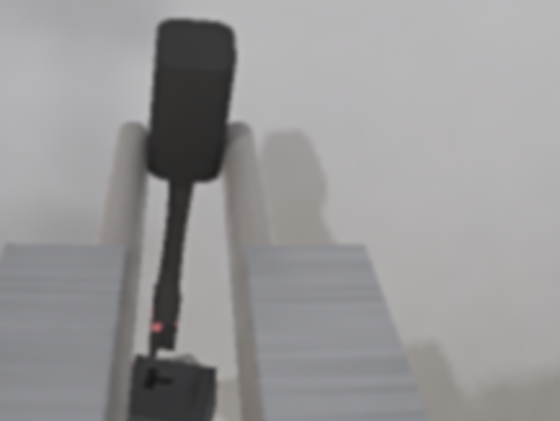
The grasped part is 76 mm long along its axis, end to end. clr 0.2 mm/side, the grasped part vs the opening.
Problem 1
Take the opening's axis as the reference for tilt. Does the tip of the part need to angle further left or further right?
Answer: Further right
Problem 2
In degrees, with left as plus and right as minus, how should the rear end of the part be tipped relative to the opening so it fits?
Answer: +6°
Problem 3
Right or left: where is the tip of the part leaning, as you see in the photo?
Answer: left
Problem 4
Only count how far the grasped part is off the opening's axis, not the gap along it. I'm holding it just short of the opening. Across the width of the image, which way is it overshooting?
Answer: To the right.
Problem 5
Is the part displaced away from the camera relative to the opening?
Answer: Yes
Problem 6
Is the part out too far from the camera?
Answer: Yes
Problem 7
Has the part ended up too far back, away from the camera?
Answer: Yes
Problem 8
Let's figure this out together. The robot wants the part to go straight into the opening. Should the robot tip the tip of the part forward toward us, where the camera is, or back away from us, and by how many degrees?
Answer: Back away from us, 3 degrees.
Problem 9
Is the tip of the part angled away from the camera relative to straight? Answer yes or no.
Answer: no
